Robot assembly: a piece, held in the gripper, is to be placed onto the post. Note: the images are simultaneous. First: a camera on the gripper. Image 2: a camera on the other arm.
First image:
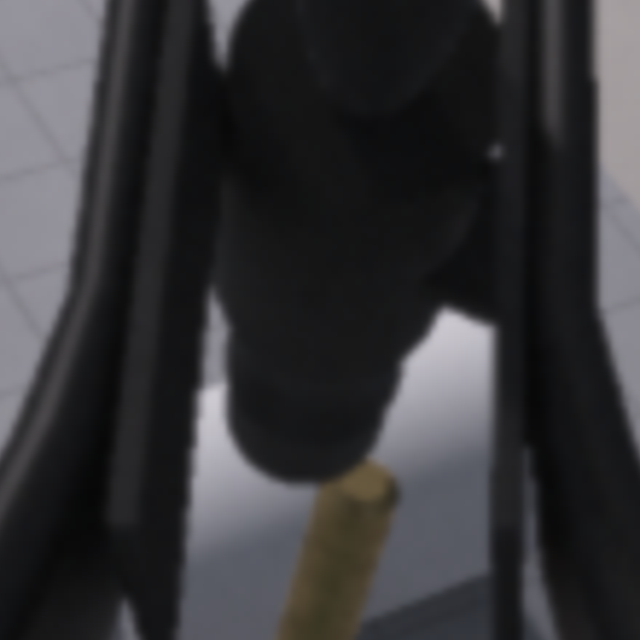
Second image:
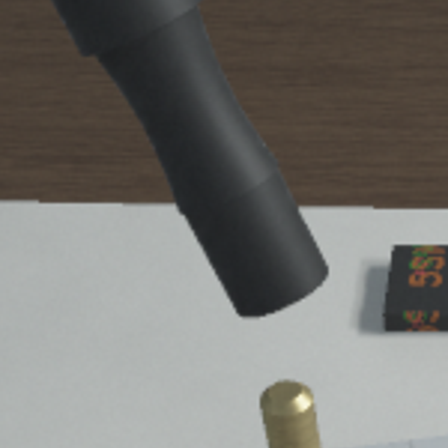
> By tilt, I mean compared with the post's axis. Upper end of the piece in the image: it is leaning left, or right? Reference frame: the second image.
left
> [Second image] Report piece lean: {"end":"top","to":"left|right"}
{"end":"top","to":"left"}
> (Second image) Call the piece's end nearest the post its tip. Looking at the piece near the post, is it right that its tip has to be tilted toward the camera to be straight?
No
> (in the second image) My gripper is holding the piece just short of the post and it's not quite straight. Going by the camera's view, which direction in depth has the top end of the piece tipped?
Away from the camera
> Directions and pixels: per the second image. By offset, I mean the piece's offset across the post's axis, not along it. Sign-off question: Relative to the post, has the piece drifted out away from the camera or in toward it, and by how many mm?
Out away from the camera, 5.4 mm
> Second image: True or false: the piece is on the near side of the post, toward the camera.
False
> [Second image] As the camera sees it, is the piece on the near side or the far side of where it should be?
the far side
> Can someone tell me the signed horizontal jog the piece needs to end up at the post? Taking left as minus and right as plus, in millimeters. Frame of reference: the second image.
-1.7 mm
